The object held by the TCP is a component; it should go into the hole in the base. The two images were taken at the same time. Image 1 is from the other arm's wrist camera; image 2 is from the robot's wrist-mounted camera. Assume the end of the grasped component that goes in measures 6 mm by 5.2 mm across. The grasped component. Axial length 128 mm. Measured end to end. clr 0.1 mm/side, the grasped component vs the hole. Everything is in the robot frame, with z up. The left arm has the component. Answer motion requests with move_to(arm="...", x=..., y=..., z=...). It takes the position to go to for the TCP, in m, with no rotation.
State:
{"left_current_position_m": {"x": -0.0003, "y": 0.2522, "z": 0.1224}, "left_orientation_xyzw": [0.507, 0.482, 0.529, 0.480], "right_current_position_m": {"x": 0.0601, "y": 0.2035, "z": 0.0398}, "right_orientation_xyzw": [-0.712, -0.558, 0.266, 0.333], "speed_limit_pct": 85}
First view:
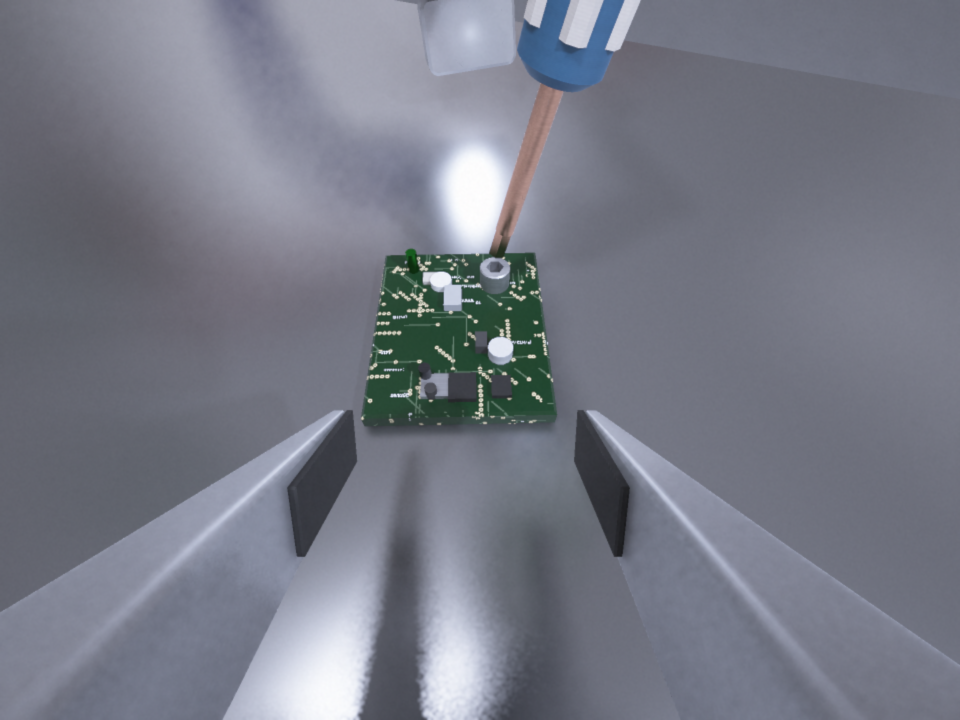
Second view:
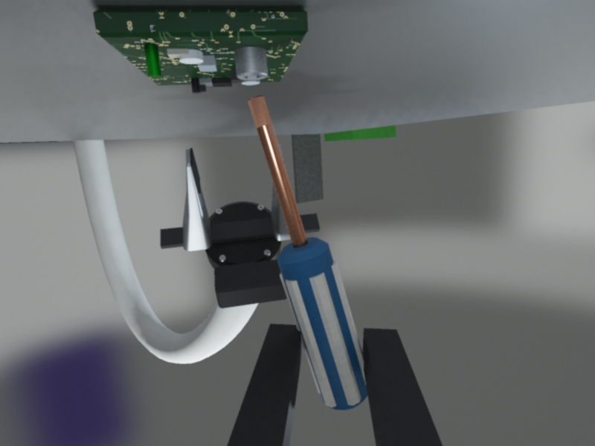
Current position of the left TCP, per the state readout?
{"x": -0.0003, "y": 0.2522, "z": 0.1224}
